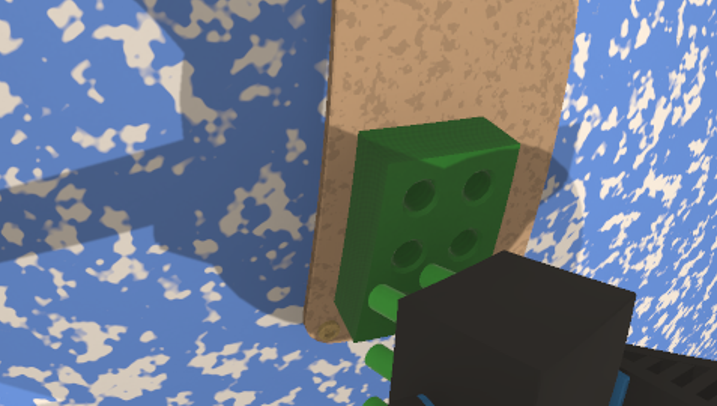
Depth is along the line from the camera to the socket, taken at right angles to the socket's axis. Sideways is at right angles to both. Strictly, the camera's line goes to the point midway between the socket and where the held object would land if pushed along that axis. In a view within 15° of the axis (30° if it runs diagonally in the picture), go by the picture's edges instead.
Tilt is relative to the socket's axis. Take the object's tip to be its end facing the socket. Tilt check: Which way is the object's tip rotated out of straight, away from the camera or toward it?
The tip is rotated 2.8° away from the camera.
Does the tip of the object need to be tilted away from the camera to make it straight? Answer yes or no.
no
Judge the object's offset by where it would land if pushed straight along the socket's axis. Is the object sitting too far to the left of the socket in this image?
Yes
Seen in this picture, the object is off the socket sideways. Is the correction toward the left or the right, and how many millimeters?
Toward the right, 15 mm
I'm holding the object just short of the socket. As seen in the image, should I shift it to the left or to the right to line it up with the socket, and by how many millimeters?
To the right, 15 mm
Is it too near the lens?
No
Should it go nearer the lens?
Yes
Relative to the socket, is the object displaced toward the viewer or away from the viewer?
Away from the viewer
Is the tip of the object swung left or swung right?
It's swung left.
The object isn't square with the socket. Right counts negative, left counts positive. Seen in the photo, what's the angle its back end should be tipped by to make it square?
21.4°
